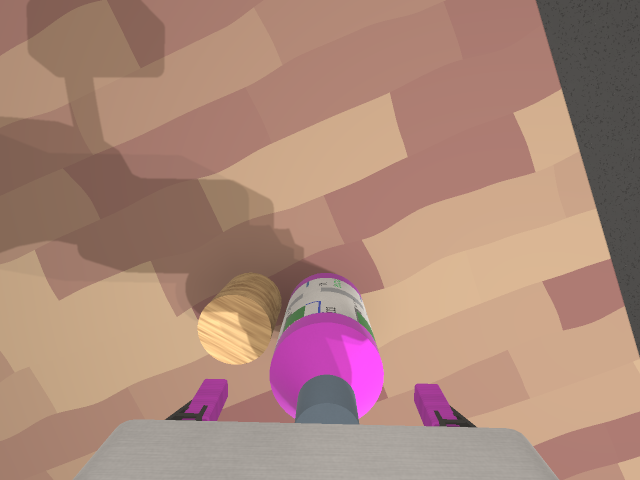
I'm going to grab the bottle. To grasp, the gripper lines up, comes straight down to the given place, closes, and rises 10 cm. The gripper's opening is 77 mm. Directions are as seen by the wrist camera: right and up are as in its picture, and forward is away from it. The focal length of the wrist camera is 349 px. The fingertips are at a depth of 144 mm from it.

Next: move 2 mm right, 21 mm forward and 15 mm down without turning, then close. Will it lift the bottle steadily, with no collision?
Yes.
